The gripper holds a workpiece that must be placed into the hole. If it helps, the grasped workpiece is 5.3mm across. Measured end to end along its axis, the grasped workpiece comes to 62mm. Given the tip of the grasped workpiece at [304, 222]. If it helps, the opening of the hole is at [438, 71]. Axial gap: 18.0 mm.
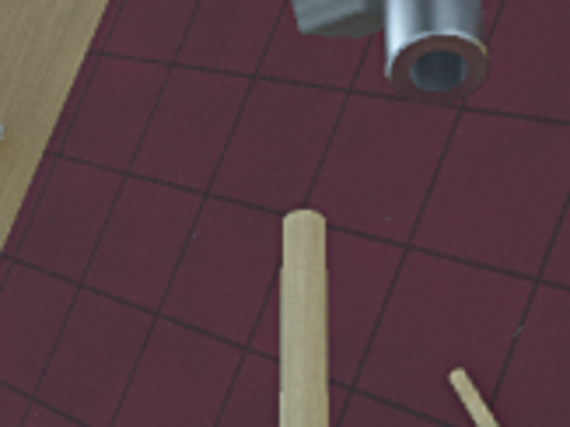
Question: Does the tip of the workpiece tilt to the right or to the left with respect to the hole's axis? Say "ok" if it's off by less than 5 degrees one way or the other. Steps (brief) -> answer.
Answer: Tip at [304, 222]
20 mm back along its center line: [304, 359]
If it were straight, that would be at [304, 359]
The difference has a component of 0.0 px to the left
At about 8.81 px/mm, that's 0.0 / 8.81 = 0.0 mm
Its tail end leans asin(0.0 / 20) = 0° that way
Answer: ok

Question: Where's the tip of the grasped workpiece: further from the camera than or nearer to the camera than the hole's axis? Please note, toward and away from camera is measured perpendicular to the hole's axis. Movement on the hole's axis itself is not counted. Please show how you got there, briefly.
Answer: Tip at [304, 222], hole at [438, 71]
Gap along the axis ≈ 18.0 mm
Pushed straight in, it lands at [304, 116]
Its miss has a component of 37.6 px further from the camera
Scale that way ≈ 5.51 px/mm
Offset = 37.6 / 5.51 = 6.8 mm
Answer: Further

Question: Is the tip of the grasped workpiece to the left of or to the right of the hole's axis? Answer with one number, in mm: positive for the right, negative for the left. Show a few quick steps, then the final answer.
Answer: Tip at [304, 222], hole at [438, 71]
Gap along the axis ≈ 18.0 mm
Pushed straight in, it lands at [304, 116]
Its miss has a component of 136.3 px to the left
Scale that way ≈ 7.7 px/mm
Offset = 136.3 / 7.7 = 17.7 mm
Answer: -17.7
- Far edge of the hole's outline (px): [438, 91]
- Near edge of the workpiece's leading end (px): [302, 208]
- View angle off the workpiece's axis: 51 degrees
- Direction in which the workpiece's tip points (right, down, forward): [0.00, -0.80, 0.59]
